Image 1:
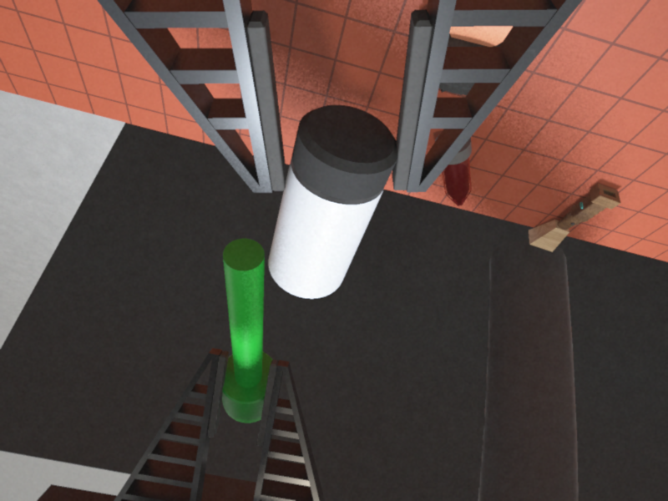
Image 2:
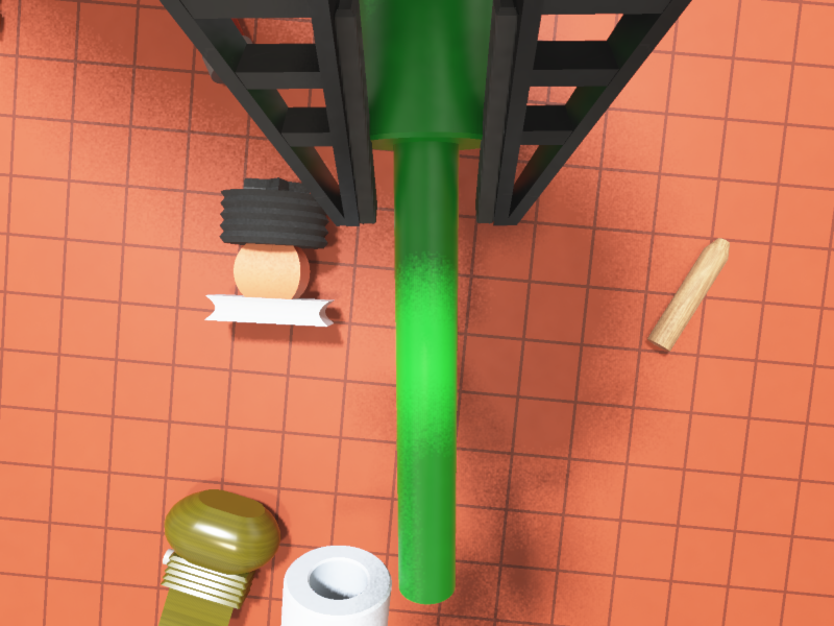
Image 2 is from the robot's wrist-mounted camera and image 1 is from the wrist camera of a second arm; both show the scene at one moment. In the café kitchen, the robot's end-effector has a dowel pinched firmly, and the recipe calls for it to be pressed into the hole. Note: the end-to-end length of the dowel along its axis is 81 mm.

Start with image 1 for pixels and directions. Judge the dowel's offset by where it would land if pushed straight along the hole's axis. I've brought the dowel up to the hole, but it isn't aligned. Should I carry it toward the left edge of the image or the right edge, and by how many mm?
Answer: The right edge, 13.0 mm
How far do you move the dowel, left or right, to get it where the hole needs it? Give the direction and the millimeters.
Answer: 13.0 mm right
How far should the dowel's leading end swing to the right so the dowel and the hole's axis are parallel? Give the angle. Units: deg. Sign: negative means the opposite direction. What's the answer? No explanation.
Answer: 6
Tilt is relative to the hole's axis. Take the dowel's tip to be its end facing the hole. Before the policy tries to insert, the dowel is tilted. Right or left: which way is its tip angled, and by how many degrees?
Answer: Left, 6 degrees
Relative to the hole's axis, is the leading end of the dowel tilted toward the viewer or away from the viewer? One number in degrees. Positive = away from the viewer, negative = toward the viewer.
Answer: -2
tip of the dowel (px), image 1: [243, 254]
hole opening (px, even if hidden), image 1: [306, 266]
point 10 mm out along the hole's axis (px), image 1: [297, 293]
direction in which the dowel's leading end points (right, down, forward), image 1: [0.13, -0.61, -0.78]
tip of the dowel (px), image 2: [426, 584]
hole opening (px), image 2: [338, 577]
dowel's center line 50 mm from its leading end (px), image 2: [426, 241]
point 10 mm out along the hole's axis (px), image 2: [343, 517]
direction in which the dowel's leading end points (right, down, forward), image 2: [0.01, 0.98, 0.18]
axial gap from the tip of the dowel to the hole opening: 0.6 mm
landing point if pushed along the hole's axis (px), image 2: [426, 588]
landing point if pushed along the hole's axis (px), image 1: [244, 252]
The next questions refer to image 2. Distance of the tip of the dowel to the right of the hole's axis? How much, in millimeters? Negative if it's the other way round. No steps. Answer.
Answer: 13.0
